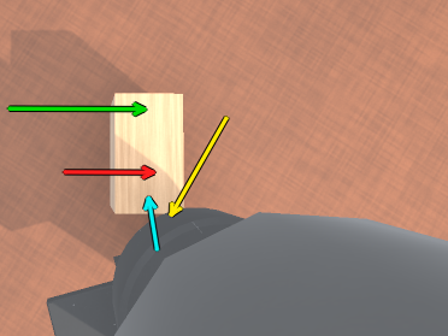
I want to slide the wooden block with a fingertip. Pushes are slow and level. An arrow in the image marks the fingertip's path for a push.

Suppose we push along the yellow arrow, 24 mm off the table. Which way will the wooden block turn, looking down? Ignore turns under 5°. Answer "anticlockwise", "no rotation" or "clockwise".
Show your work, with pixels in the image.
The push goes from (226, 118) to (171, 214).
In the image, it goes mostly down.
The center of mass is at (143, 154).
The push's line passes right of the center of mass.
Pushing down, right of the center of mass, turns it clockwise.
Answer: clockwise
